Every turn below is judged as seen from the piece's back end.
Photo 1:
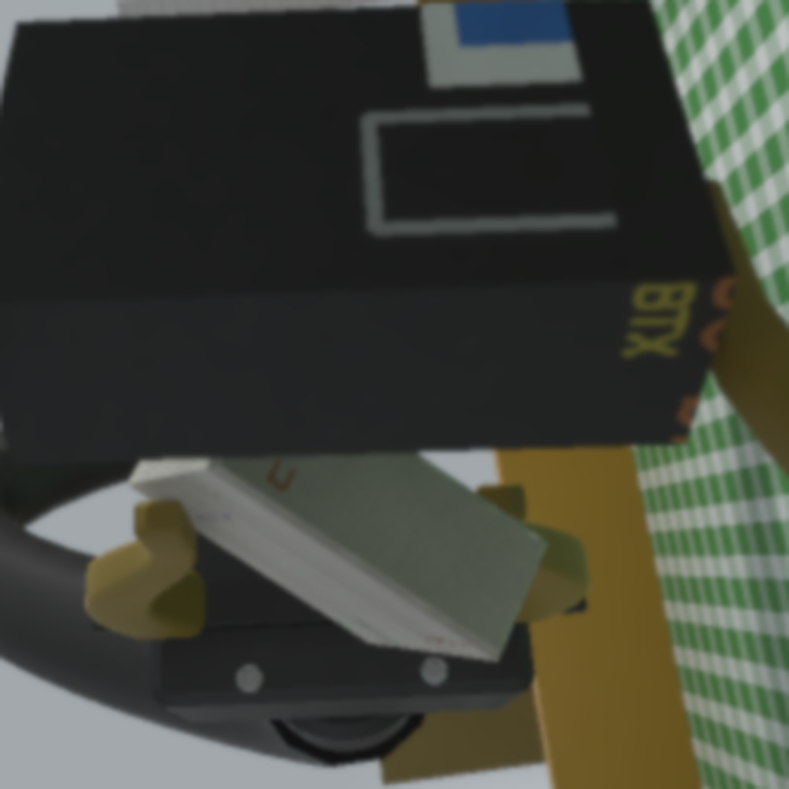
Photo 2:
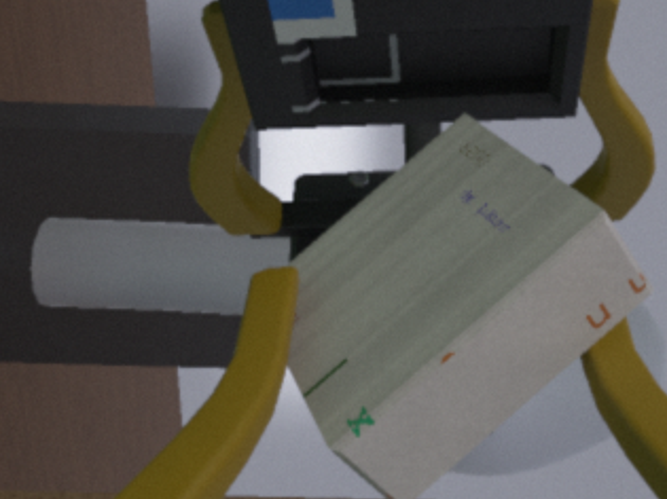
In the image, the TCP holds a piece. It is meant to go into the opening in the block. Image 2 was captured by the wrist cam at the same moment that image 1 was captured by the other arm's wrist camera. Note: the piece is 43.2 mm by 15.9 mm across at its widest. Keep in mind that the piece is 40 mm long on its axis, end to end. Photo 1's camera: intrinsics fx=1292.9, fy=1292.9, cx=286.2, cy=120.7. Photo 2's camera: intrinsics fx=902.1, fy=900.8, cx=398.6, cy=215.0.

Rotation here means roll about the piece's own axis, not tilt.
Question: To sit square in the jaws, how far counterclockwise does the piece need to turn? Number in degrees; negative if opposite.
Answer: -33.0
